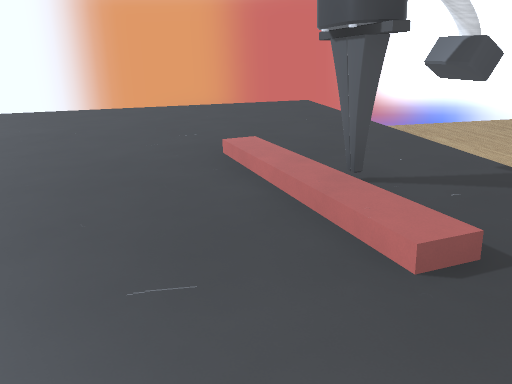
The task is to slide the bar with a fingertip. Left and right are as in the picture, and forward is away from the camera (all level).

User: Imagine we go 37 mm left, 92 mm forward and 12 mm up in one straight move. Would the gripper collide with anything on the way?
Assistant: No.
